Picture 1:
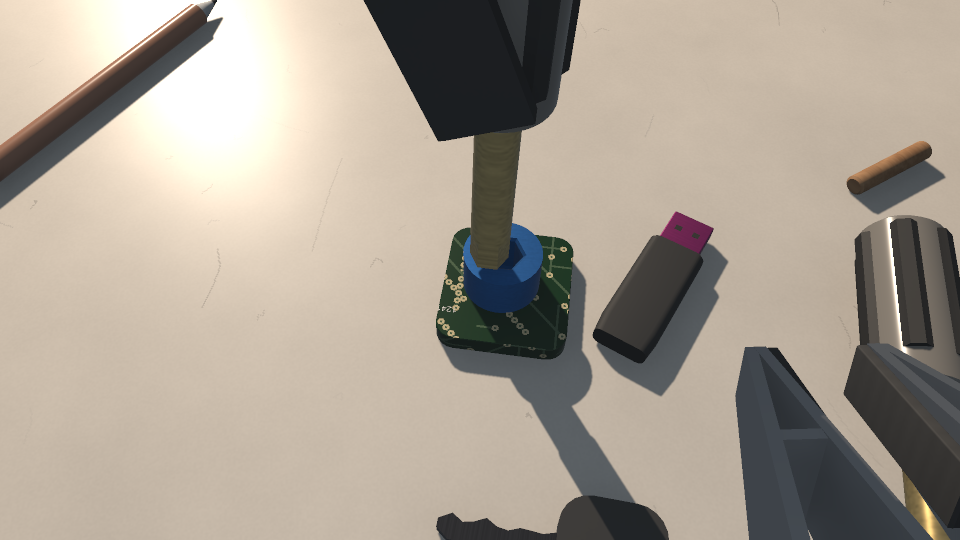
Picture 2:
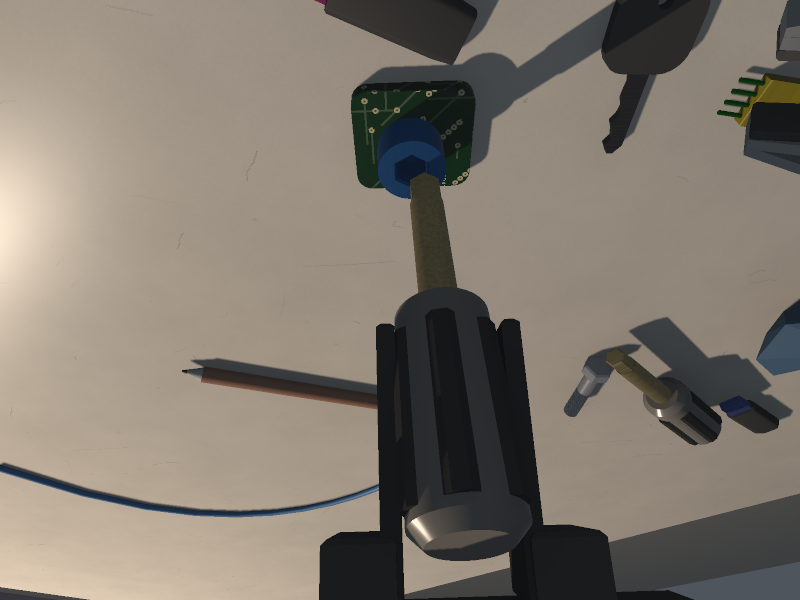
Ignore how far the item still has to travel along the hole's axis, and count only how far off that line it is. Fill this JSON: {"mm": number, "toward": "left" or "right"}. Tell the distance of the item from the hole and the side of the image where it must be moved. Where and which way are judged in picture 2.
{"mm": 3.3, "toward": "left"}
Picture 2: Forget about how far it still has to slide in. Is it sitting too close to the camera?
No
